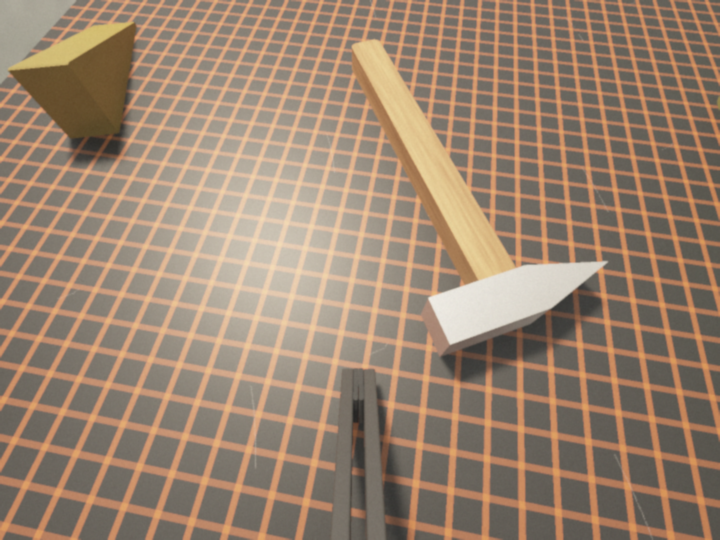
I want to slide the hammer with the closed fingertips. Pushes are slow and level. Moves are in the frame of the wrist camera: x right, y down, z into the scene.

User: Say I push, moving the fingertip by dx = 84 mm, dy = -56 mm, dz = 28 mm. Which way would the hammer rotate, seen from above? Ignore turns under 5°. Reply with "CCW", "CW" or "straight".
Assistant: straight
